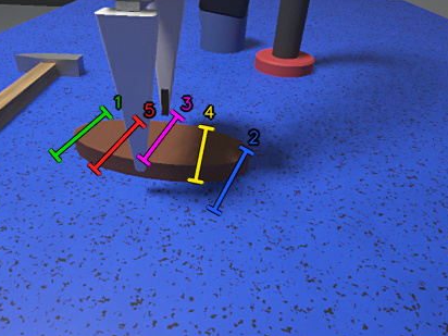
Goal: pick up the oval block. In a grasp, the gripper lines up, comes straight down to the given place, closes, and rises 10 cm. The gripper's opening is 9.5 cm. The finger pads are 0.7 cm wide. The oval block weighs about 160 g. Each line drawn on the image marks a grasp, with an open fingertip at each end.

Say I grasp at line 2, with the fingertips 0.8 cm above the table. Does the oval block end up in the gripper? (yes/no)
no
